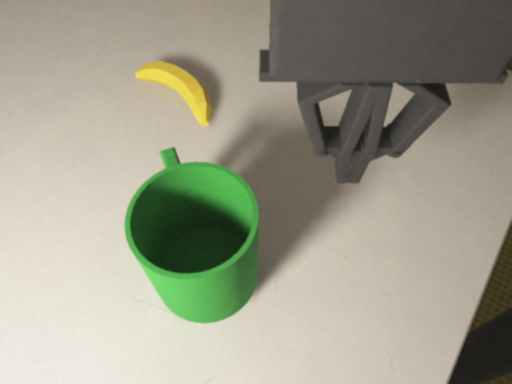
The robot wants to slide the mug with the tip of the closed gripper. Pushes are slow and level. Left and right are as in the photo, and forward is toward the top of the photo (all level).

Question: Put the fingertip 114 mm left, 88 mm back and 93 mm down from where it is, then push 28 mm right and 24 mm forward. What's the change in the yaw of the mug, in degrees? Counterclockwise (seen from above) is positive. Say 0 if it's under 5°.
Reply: 24
